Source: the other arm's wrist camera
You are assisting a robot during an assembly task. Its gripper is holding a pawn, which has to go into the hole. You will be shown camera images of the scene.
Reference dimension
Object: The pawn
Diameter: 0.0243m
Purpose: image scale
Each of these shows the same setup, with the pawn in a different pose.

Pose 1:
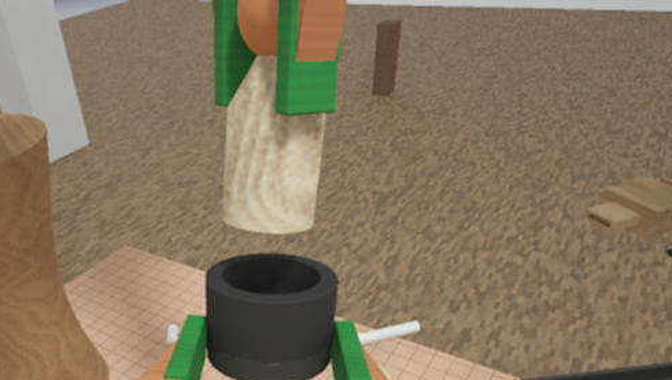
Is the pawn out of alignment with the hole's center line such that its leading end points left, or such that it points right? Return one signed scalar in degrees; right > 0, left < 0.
-3
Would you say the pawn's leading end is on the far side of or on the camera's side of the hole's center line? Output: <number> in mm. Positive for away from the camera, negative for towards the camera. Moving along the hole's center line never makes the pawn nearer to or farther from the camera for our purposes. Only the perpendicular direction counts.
7.1
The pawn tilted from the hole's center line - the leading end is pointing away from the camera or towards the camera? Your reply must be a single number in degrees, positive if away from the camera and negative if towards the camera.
-2
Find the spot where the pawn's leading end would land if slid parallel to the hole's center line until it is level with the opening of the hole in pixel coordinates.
[266, 265]

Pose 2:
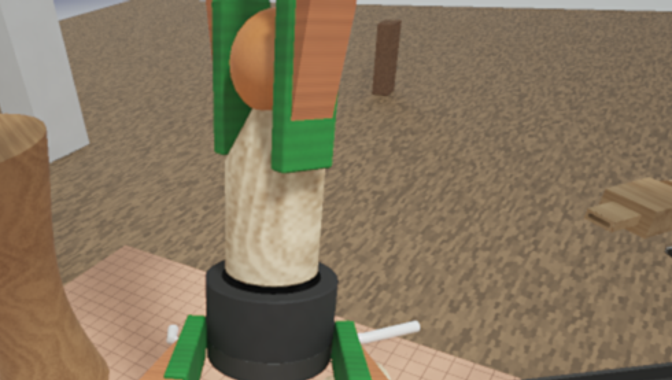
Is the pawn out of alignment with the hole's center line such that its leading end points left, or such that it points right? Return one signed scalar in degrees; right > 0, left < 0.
0
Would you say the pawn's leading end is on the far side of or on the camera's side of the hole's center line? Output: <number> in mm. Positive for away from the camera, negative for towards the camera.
0.0
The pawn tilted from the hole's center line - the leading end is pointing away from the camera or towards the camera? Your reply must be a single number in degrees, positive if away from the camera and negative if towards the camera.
0
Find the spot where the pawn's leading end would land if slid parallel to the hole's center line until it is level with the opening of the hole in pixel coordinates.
[271, 274]
